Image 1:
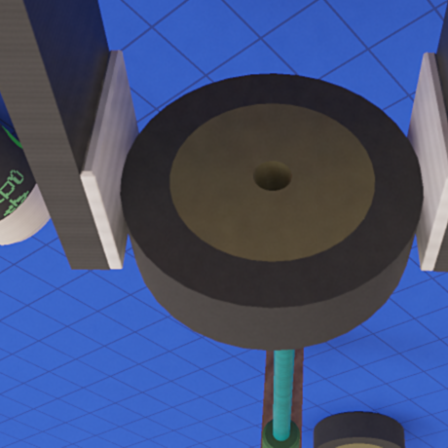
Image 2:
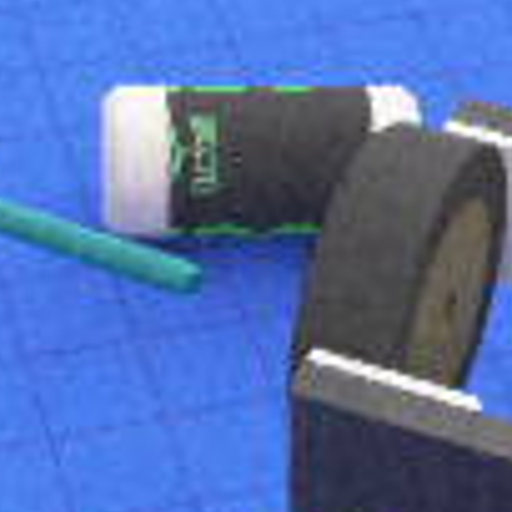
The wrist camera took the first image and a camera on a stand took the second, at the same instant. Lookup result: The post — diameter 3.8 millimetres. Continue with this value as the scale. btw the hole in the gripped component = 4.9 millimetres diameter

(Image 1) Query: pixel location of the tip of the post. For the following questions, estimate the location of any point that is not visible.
(287, 274)
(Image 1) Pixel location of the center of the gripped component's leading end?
(272, 228)
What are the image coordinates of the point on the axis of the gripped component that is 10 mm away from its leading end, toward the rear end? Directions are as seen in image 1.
(272, 182)
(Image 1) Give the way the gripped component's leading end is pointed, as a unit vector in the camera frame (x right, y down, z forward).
[-0.02, 0.60, 0.80]
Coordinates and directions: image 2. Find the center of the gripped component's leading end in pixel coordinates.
(353, 286)
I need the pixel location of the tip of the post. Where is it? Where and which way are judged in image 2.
(197, 283)
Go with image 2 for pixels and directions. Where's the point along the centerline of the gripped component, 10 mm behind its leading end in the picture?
(437, 310)
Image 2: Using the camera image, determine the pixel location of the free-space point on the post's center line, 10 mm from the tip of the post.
(278, 310)
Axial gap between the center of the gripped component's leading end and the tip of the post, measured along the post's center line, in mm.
17.8 mm
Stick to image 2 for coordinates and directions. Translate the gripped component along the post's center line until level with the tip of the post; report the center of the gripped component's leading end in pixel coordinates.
(207, 238)
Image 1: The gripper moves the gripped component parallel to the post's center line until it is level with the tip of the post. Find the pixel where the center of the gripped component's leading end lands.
(271, 299)
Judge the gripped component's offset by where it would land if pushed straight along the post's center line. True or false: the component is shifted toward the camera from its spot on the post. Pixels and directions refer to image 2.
True
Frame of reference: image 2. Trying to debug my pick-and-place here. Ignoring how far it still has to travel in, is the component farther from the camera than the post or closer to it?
Closer
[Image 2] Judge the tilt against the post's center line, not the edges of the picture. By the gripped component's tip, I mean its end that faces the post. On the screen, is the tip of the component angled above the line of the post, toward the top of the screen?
No
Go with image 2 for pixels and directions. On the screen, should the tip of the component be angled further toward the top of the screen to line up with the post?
Yes
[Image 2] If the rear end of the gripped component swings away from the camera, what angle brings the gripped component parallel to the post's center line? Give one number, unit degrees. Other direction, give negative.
+2
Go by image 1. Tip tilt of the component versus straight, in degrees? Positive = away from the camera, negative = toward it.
+3°
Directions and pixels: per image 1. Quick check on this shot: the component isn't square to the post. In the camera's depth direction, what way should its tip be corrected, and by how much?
Toward the camera, 3°
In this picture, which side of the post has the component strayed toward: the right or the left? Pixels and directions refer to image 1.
It has strayed toward the left.
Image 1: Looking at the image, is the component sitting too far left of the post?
Yes
